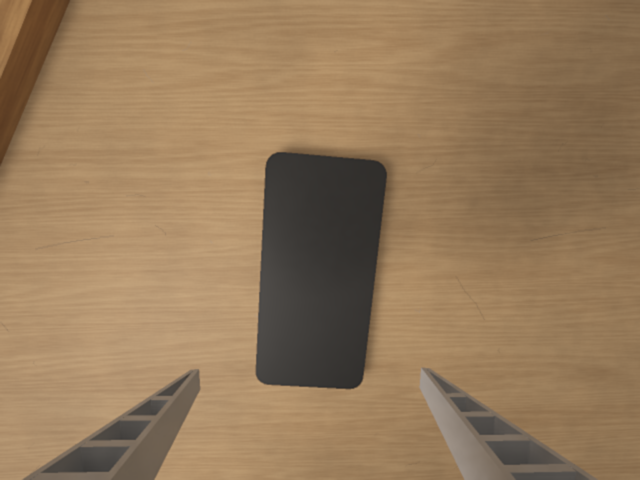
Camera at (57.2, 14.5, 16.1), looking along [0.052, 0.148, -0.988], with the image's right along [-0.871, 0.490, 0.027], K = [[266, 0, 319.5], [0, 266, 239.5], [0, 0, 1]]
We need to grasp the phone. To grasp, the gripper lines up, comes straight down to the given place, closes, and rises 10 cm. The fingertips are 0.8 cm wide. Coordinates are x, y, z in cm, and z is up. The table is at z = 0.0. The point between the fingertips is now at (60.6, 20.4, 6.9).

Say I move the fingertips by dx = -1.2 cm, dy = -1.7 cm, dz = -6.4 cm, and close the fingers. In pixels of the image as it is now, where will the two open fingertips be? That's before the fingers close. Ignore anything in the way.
(245, 276) and (383, 277)

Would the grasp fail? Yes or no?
No

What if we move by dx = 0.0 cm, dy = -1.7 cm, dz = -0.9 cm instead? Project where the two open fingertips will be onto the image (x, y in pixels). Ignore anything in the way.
(185, 332) and (394, 331)

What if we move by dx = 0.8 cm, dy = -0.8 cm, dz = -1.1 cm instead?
(183, 356) and (384, 355)

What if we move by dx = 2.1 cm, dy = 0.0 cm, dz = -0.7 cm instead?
(162, 391) and (367, 390)

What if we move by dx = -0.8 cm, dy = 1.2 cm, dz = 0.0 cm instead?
(236, 394) and (452, 392)

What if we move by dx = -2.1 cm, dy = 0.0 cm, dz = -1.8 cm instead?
(256, 330) and (445, 329)

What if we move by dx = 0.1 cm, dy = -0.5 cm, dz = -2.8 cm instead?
(217, 333) and (392, 333)

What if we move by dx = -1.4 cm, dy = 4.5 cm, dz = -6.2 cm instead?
(300, 358) and (432, 358)
